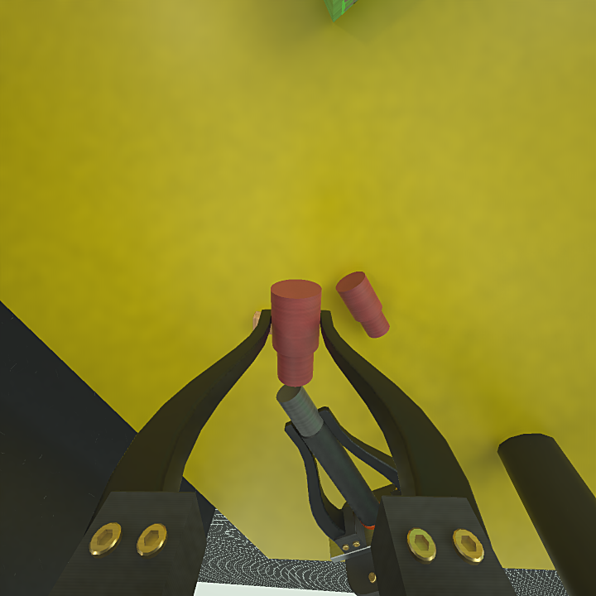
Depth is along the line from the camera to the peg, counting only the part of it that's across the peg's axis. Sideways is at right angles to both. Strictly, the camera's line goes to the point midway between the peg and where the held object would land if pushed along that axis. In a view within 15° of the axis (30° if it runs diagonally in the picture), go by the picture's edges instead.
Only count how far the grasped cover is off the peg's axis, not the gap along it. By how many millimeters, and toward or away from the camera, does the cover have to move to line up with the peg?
2 mm toward the camera.

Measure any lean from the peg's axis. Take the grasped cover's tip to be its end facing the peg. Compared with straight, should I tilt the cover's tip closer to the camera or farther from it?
Closer to the camera.

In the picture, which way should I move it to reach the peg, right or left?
left

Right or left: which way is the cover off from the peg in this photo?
It's off to the right.

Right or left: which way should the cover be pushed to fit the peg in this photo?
It should be pushed to the left.

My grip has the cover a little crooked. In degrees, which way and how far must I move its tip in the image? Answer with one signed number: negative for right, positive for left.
-25°
